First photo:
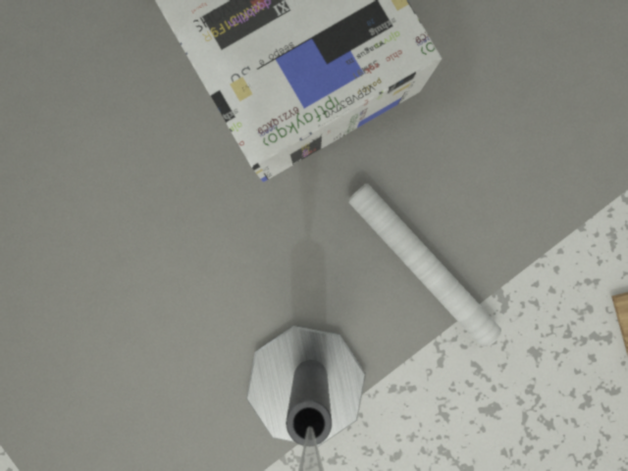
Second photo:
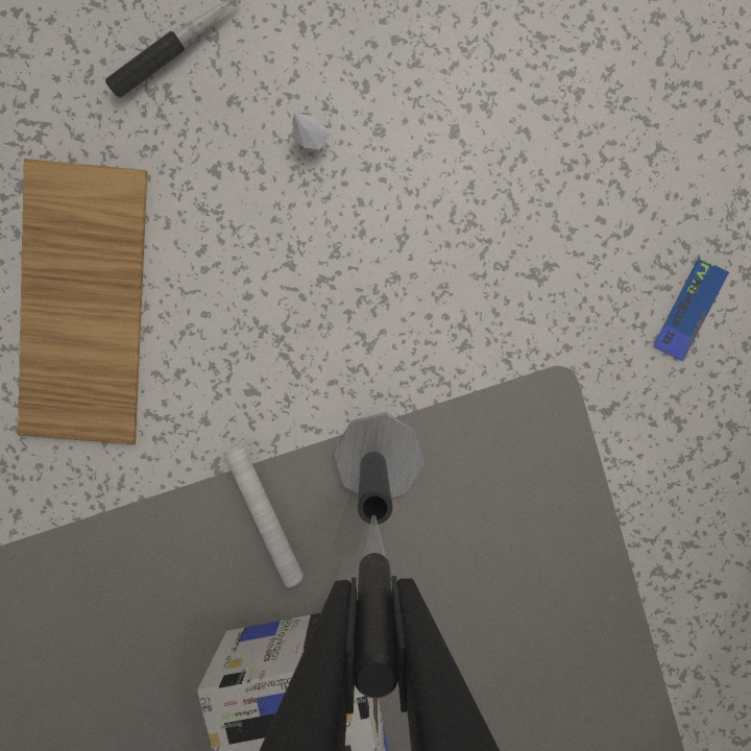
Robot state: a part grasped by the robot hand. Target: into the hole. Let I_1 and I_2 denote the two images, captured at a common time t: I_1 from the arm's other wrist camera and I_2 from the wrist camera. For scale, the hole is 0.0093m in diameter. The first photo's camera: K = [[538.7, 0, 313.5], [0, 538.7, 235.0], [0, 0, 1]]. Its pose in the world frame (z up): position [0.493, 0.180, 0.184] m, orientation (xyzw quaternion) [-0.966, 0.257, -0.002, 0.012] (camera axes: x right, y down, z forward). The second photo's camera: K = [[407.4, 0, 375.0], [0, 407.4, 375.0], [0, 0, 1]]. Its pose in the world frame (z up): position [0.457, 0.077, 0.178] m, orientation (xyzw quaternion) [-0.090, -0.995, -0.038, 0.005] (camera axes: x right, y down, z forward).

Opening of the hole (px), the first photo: (308, 423)
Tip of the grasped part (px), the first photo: (310, 429)
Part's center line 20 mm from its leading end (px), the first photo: (310, 461)
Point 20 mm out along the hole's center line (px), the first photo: (308, 449)
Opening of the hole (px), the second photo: (375, 508)
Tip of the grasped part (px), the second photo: (373, 517)
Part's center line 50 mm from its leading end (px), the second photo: (374, 598)
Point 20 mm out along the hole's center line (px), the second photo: (376, 532)
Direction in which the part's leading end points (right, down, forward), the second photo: [-0.01, -0.04, 1.00]
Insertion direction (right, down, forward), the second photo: [-0.02, -0.08, 1.00]
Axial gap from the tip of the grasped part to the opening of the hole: 7 mm
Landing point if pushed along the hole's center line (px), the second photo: (373, 509)
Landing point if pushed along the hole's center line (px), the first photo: (310, 421)

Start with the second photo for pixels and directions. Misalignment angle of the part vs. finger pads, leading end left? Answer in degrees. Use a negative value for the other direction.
-0.4

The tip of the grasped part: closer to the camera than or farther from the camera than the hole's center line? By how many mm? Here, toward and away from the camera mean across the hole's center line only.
0 mm

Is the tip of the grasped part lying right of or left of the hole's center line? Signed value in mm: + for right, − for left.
-1

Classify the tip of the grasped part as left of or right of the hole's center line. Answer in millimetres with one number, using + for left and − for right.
1

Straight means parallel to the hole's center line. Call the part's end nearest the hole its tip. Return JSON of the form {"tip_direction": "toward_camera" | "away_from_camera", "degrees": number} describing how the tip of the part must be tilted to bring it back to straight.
{"tip_direction": "toward_camera", "degrees": 2.2}

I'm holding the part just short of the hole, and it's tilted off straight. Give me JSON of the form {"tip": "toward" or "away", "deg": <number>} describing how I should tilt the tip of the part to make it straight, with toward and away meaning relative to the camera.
{"tip": "toward", "deg": 2.2}
